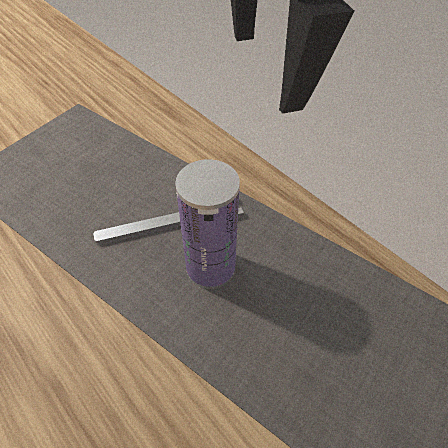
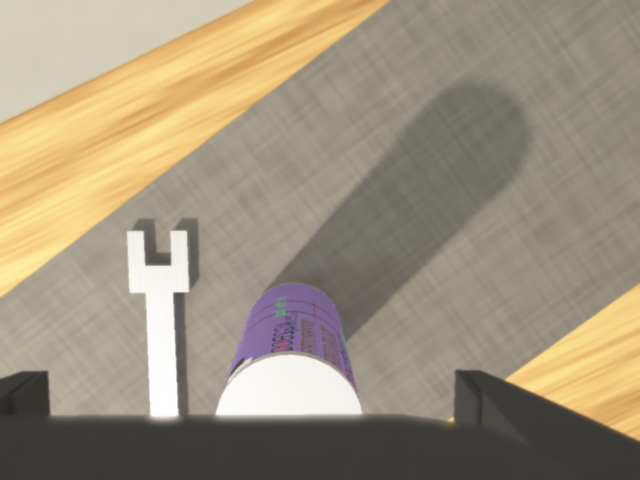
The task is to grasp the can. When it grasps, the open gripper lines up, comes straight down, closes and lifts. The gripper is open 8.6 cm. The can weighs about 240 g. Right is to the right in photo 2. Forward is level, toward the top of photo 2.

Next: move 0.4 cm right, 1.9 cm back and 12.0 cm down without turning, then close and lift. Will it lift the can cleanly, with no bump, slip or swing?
No.

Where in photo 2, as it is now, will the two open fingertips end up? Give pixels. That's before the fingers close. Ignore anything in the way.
[177, 333] and [392, 333]

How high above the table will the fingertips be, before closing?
10.2 cm

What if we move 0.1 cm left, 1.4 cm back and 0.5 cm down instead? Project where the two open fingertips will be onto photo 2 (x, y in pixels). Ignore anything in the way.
[56, 453] and [440, 450]

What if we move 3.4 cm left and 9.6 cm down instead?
[57, 302] and [298, 303]

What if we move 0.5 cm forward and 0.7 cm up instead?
[35, 388] and [462, 387]

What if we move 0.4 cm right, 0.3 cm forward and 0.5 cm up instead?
[62, 397] and [480, 395]
